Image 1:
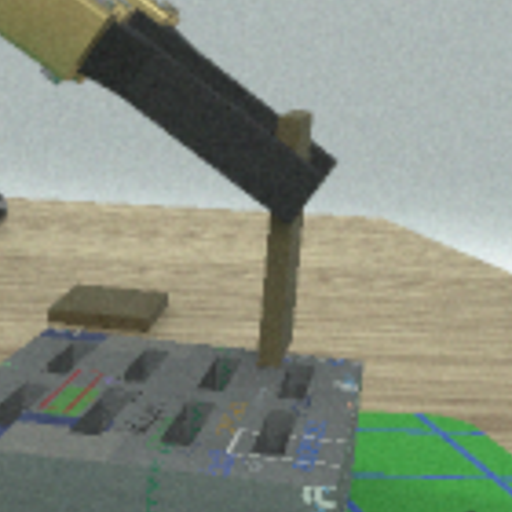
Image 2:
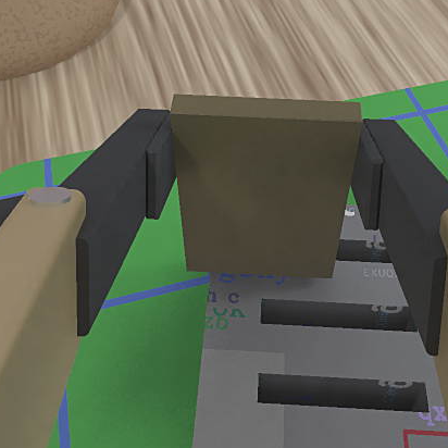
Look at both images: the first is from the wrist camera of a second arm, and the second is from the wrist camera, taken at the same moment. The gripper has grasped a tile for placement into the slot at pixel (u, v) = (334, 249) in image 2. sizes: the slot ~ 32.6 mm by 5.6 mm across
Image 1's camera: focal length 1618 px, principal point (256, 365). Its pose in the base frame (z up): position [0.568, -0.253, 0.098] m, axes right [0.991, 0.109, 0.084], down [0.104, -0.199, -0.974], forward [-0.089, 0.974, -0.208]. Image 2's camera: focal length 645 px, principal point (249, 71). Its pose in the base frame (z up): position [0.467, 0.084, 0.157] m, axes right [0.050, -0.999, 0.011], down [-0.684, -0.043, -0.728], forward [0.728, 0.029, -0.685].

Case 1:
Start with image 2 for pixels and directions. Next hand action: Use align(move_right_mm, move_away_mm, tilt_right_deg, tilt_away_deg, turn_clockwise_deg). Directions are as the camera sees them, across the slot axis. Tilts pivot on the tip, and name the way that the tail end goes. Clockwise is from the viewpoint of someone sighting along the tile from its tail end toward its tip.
align(16.2, 8.0, 0, 0, 0)
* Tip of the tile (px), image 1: (275, 352)
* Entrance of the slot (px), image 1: (296, 381)
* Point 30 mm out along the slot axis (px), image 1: (309, 234)
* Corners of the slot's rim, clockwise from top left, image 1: (289, 363), (315, 366), (303, 400), (274, 397)
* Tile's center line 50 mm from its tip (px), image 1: (296, 116)
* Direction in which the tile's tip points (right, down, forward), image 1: [-0.08, 0.97, 0.21]
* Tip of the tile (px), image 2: (259, 265)
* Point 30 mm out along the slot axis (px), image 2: (350, 167)
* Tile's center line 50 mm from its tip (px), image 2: (266, 109)
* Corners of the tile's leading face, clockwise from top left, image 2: (189, 252), (331, 260), (331, 279), (186, 271)
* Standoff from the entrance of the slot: 1.9 mm
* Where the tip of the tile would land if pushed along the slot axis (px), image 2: (259, 270)
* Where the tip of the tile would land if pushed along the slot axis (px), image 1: (274, 361)
